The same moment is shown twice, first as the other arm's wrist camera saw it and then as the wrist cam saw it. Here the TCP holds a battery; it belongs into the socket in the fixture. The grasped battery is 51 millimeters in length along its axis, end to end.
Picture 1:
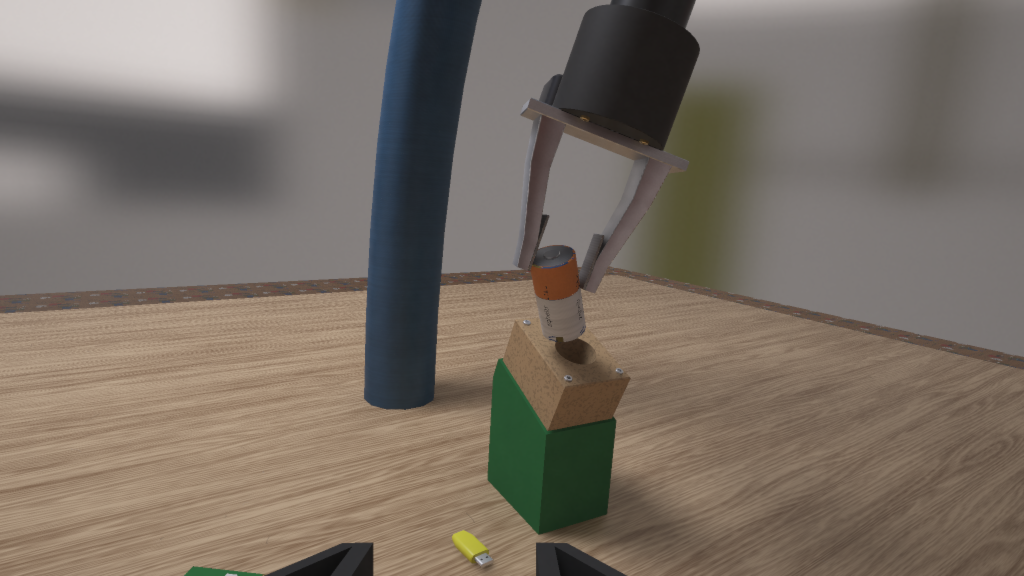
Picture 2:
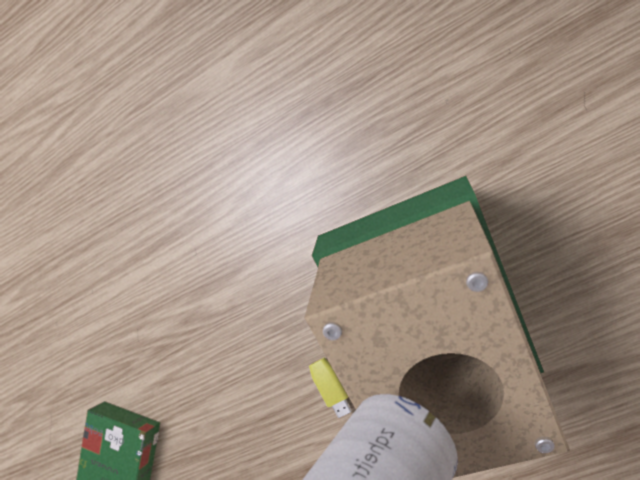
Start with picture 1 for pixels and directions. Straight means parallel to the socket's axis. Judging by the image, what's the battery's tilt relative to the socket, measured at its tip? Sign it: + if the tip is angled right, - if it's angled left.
23°

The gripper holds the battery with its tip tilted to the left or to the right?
The tip is tilted to the right.

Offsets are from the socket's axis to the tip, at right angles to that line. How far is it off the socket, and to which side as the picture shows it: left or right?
11 mm to the left

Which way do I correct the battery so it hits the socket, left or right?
right

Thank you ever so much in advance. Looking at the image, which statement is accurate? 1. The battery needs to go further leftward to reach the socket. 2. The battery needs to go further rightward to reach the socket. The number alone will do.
2

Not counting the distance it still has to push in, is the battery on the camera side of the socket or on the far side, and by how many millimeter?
On the camera side, 6 mm.

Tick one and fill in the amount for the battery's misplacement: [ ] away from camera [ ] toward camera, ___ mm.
Toward camera, 6 mm

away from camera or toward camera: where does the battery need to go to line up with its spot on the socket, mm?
away from camera, 6 mm
